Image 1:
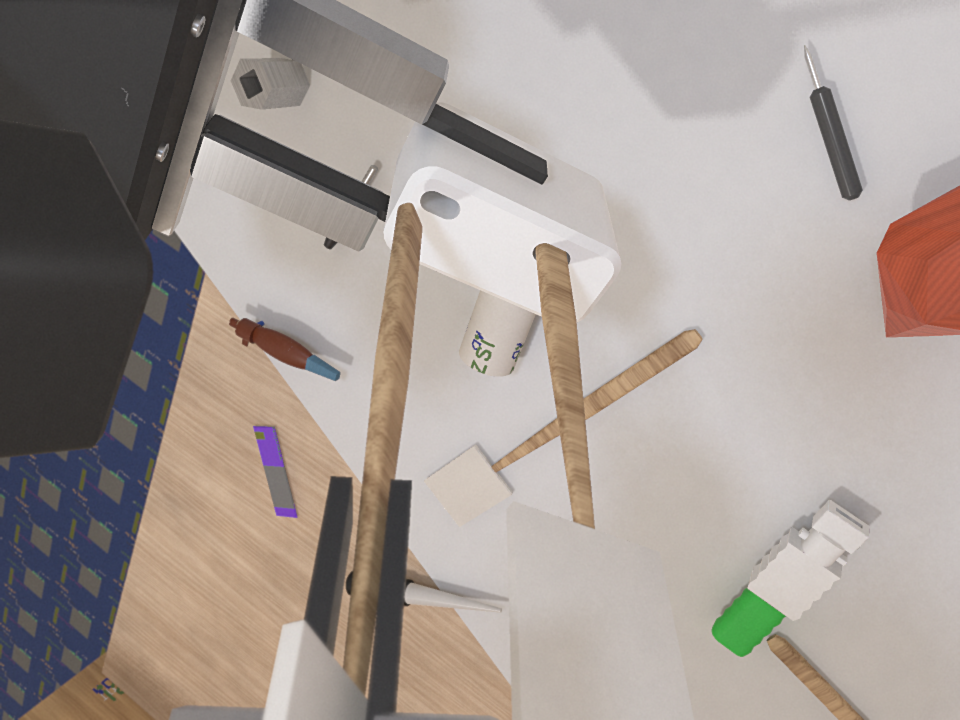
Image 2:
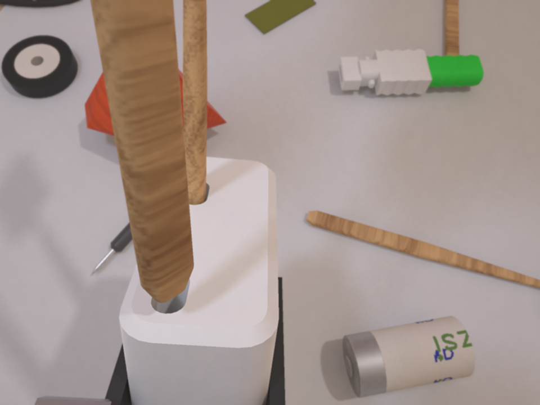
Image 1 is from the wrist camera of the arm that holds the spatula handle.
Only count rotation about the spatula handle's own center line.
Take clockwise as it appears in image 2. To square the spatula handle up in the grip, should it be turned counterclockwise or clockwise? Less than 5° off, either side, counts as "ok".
clockwise

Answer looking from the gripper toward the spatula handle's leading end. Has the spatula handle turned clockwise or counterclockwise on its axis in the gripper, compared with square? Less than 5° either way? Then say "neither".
counterclockwise

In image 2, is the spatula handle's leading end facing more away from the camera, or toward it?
away
